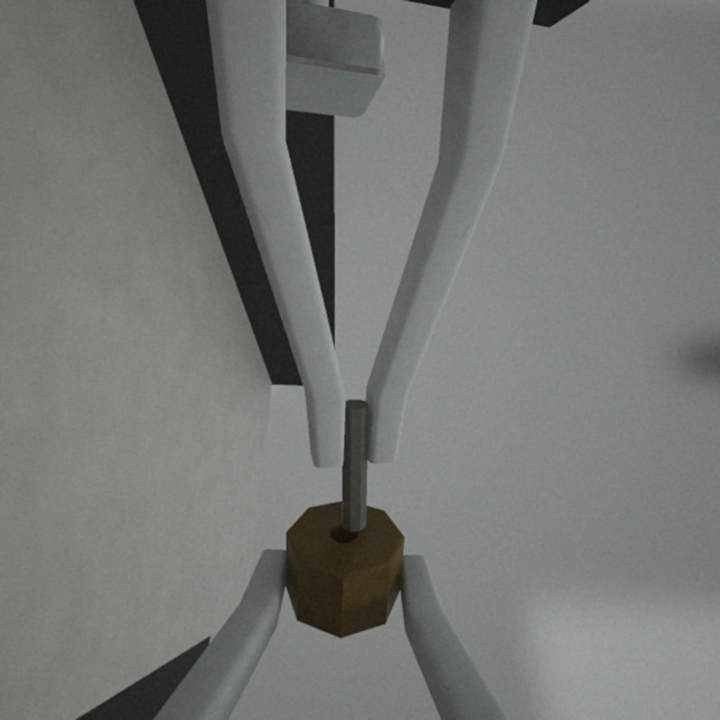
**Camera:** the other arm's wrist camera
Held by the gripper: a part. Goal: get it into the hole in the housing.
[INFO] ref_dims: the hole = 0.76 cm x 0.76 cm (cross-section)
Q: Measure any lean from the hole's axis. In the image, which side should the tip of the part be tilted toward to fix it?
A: Left

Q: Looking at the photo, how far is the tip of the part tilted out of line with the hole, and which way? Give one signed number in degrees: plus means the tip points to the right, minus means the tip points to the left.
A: 2°

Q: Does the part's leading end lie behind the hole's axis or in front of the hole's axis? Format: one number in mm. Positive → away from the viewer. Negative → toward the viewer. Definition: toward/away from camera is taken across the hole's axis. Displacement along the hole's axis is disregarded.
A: 3

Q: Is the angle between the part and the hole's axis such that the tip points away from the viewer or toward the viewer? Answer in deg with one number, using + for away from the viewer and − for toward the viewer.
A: 0
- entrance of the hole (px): [343, 533]
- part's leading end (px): [354, 523]
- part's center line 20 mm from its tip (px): [354, 460]
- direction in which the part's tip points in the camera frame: [-0.01, 0.96, 0.27]
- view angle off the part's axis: 54°
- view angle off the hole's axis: 53°
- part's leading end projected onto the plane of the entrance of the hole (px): [353, 528]
